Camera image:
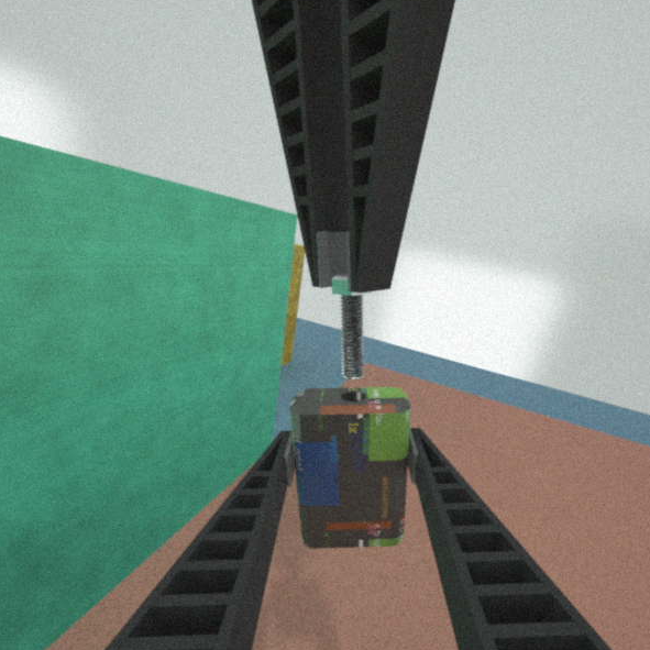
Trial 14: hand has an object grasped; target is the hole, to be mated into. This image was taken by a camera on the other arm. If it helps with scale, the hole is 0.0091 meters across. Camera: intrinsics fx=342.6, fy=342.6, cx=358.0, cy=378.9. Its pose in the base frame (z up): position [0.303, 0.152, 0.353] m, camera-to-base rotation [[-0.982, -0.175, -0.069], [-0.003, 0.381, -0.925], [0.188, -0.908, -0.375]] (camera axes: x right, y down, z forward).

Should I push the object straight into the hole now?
Yes. It's lined up and straight, so slide it straight in.
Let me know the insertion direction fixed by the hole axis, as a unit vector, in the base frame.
[-0.20, 0.01, -0.98]
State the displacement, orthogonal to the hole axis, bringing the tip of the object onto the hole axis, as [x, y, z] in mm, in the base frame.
[0.0, -0.2, 0.0]
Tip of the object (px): (352, 375)
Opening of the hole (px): (353, 396)
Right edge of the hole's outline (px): (365, 396)
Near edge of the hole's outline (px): (353, 401)
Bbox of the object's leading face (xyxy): [342, 372, 363, 379]
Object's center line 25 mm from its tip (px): (351, 306)
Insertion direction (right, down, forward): [0.01, 0.93, 0.37]
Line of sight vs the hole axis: 66°
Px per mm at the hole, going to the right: 2.7
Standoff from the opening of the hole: 8.3 mm
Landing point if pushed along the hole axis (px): (353, 396)
